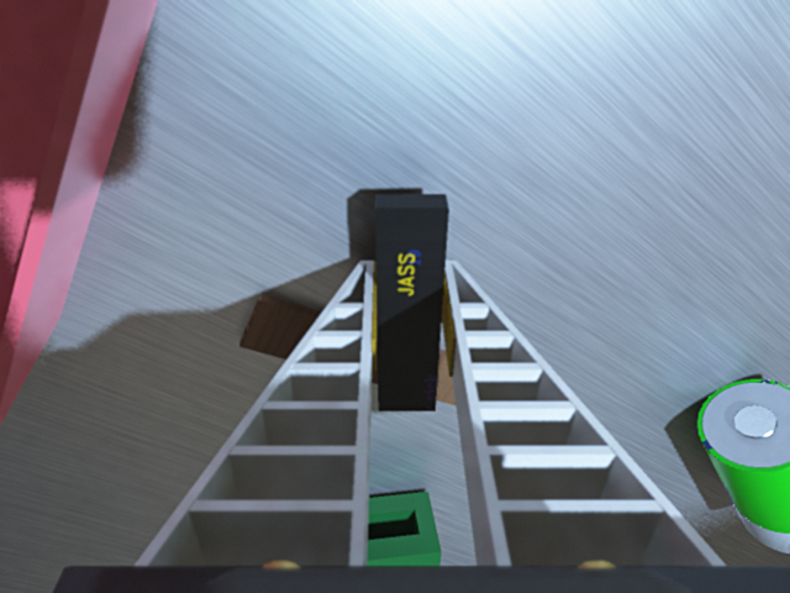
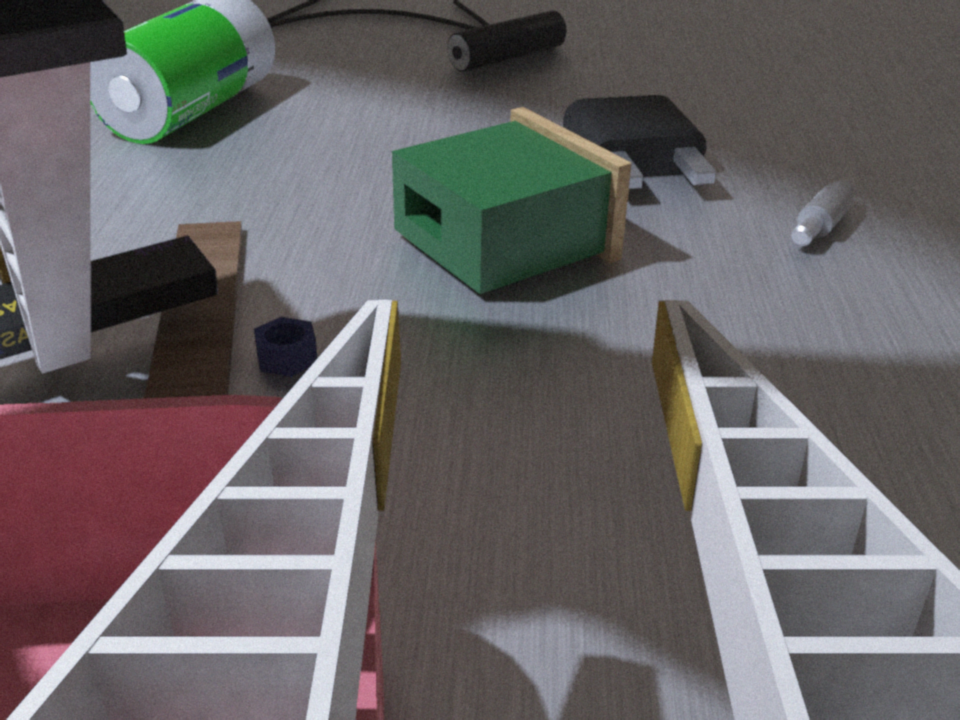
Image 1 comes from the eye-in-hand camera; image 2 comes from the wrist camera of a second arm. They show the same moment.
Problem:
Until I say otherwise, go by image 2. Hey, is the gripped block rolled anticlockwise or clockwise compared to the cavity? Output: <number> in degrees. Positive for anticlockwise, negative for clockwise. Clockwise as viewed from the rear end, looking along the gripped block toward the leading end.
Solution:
-7
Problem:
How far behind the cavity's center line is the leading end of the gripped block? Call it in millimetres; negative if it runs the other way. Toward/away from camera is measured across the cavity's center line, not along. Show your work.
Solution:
Image 2: leading end at (203, 264), cavity at (422, 212)
Image 1: leading end at (406, 402), cavity at (391, 524)
Let g be the gap along the axis, d the offset away from image 2's camera, and s the offset downward in image 2
s ≈ -2.2 mm
In image 2 it looks 51.8 mm out along the axis: 0.88 g + 0.47 d = 51.8
In image 1 it looks 3.9 mm across the axis (right is positive): 0.79 d - 0.62 s = 3.9
Solving: g = 57.1 mm, d = 3.2 mm
Final answer: 3.2
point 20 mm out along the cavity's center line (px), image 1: (391, 486)
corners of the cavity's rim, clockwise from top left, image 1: (363, 515), (414, 509), (419, 534), (366, 540)
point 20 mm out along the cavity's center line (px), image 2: (353, 232)
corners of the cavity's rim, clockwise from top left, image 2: (404, 183), (441, 208), (441, 242), (404, 215)
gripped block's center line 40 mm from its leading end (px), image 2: (24, 314)
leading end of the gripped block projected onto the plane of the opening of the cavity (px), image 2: (414, 205)
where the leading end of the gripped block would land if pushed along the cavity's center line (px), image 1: (402, 524)
